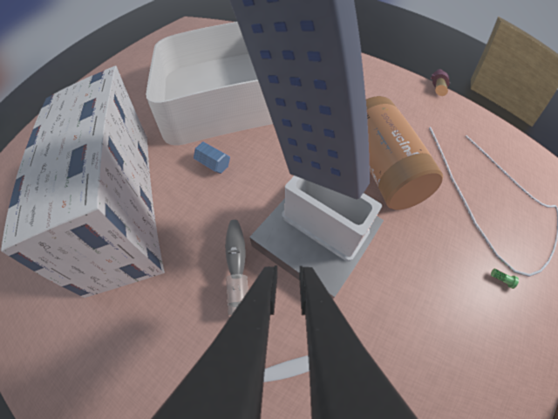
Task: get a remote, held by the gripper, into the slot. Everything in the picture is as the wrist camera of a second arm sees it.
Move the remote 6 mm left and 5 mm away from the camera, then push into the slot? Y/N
No. That move goes the wrong way. Tilt the remote's top 16° right and 2° towards the camera, pivoting on its tip. Move the remote 6 mm right and 5 mm away from the camera. Then push it straight in.
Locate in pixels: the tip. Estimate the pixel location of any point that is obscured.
(328, 177)
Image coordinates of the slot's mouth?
(334, 195)
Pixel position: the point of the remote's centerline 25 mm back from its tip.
(321, 144)
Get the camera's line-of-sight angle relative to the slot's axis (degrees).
36
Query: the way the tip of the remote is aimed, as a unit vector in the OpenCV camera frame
[0.24, 0.61, 0.76]
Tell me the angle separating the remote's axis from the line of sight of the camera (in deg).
44
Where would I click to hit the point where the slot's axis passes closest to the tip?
(340, 173)
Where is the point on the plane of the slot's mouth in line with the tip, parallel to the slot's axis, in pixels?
(323, 199)
